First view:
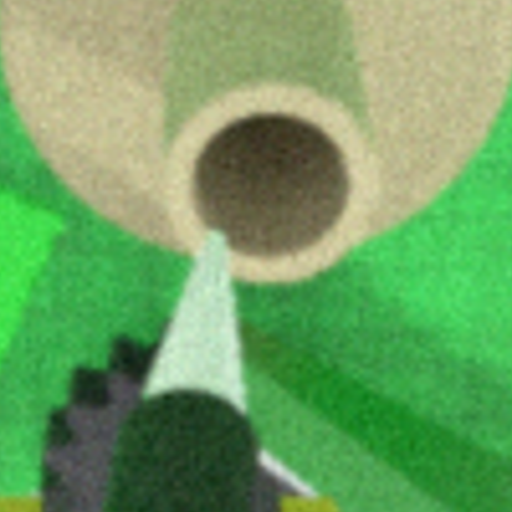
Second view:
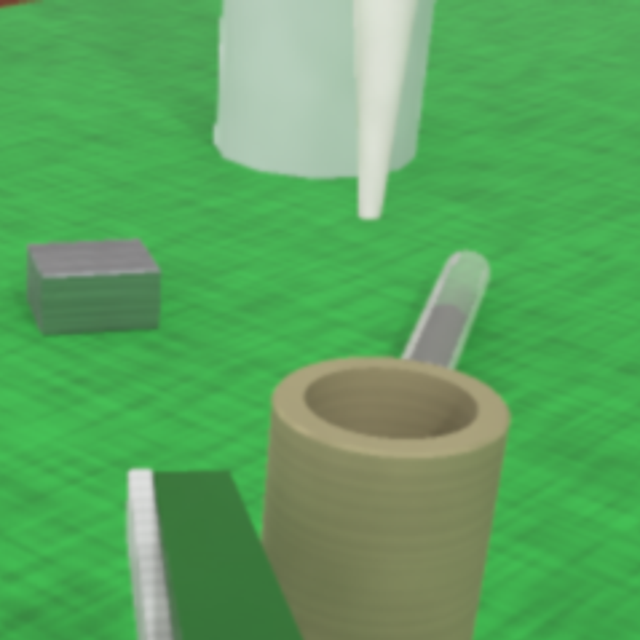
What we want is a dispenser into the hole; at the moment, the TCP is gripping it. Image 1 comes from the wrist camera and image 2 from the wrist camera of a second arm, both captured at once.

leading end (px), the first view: (215, 240)
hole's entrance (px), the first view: (270, 186)
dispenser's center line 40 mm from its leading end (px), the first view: (189, 439)
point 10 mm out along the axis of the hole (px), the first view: (272, 227)
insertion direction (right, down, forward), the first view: [0.00, -0.49, 0.87]
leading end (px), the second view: (369, 216)
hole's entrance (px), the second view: (390, 401)
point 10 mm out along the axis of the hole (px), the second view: (403, 303)
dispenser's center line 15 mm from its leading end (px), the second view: (382, 46)
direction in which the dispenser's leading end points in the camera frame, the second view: [0.01, 0.87, 0.50]
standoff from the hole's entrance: 17 mm
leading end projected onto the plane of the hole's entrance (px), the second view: (351, 379)
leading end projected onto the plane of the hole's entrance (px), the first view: (214, 171)

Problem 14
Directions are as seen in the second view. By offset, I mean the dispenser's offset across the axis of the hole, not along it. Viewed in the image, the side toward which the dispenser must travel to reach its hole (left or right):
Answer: Right

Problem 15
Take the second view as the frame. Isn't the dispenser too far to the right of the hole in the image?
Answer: No

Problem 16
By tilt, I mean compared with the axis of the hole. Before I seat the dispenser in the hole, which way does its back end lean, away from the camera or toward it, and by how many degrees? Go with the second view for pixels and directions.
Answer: Away from the camera, by 3 degrees.

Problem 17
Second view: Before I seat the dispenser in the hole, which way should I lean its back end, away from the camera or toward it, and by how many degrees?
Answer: Toward the camera, by 3 degrees.

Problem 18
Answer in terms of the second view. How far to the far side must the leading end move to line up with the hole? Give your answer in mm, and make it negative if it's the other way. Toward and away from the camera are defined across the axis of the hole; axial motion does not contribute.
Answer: -5

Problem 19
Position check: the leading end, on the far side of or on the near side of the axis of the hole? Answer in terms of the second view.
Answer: far side

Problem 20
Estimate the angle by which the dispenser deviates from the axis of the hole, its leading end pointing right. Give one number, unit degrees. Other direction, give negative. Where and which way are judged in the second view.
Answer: 2

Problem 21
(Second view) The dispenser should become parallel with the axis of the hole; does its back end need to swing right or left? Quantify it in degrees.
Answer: right, 2°
